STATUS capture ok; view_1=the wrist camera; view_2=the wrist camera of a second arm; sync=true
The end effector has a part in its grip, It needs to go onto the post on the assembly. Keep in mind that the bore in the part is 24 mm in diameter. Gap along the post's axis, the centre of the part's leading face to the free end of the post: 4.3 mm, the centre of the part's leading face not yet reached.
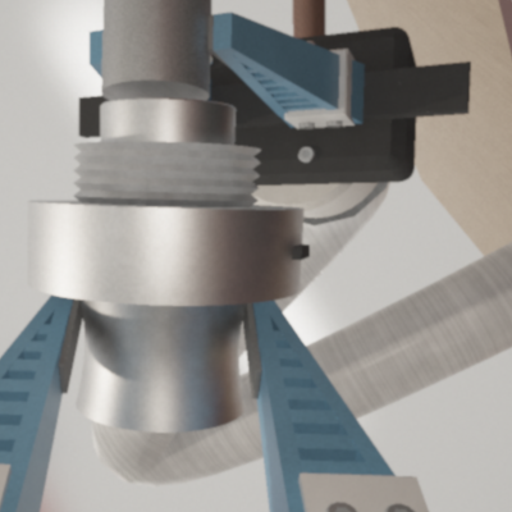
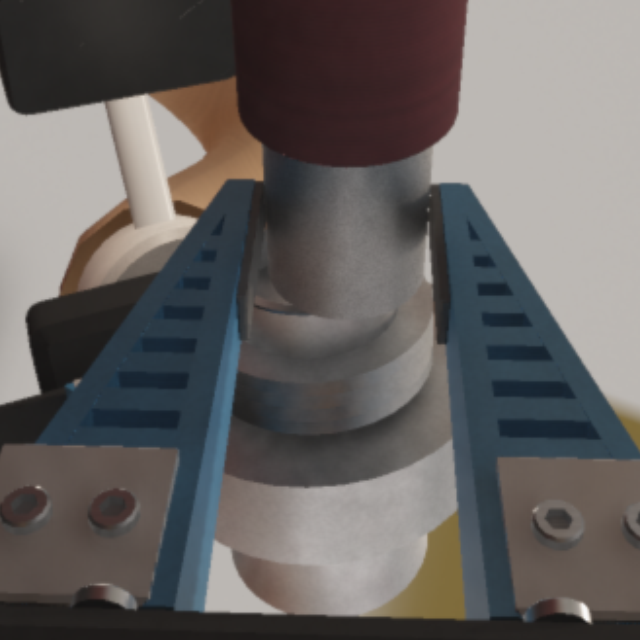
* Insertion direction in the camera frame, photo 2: [0.00, -0.79, -0.61]
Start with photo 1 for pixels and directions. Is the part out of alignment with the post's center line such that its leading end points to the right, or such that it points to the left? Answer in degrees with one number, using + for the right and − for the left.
-0.1
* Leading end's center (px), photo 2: [309, 259]
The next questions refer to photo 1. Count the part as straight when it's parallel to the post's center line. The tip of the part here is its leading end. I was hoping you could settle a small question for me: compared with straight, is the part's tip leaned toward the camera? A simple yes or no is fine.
Yes
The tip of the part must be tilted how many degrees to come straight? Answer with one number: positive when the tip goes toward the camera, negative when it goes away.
-7.0°
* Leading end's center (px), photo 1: [168, 106]
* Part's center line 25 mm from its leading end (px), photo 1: [165, 227]
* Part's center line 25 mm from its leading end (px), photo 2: [318, 379]
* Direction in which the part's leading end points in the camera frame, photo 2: [-0.05, -0.86, -0.52]
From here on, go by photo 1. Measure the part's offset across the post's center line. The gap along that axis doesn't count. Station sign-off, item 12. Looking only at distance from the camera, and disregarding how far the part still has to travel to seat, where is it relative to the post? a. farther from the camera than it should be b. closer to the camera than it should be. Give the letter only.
b
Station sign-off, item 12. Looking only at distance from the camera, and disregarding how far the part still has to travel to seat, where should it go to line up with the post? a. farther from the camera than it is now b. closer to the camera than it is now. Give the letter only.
a
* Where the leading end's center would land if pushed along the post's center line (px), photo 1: [168, 86]
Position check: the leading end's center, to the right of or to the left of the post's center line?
Right
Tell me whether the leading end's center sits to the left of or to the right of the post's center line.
Right
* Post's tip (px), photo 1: [155, 95]
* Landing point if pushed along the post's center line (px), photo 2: [309, 239]
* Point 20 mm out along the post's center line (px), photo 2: [345, 356]
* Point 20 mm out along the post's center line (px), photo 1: [152, 186]
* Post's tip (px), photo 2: [346, 265]
